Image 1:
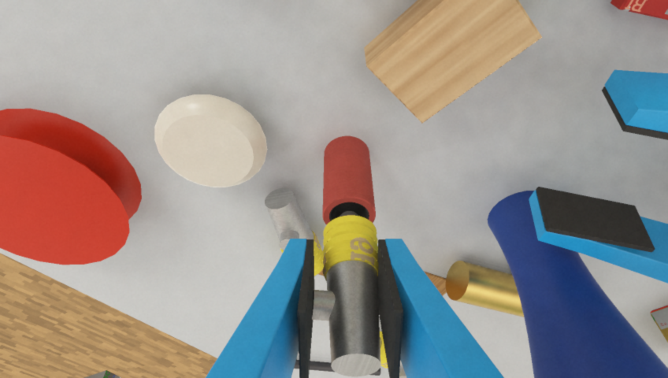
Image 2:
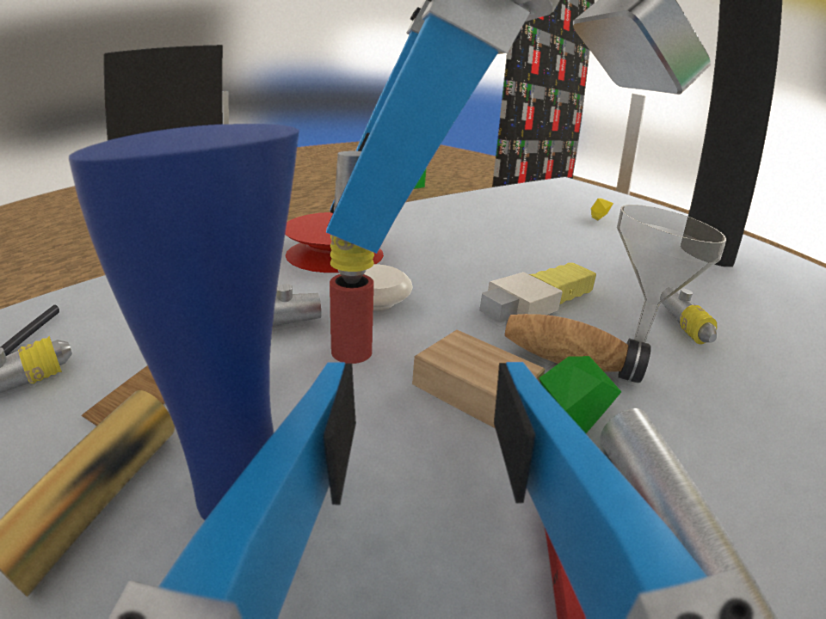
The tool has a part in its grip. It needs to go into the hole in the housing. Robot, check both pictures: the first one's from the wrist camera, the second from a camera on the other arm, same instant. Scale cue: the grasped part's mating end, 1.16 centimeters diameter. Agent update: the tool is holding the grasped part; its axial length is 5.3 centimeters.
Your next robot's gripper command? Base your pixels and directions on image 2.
It's lined up and straight, so slide it straight in.
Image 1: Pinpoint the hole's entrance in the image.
(349, 216)
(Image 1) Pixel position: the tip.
(349, 216)
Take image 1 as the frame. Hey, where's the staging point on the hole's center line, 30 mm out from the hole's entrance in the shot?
(352, 289)
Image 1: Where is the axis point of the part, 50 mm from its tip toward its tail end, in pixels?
(355, 354)
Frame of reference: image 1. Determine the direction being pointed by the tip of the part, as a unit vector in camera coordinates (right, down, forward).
[-0.01, -0.67, 0.74]
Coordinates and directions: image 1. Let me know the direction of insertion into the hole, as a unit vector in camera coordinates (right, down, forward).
[0.00, -0.67, 0.74]
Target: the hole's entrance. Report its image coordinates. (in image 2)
(351, 281)
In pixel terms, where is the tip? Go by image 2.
(351, 280)
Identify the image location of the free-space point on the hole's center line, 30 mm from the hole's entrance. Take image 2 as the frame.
(352, 211)
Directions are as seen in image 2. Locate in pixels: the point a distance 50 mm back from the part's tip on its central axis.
(354, 160)
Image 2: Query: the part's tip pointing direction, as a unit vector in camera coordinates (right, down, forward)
[-0.07, 0.88, 0.47]
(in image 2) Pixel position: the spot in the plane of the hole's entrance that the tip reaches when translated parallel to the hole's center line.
(351, 281)
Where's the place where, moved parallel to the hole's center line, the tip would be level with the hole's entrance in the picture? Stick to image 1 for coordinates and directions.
(349, 216)
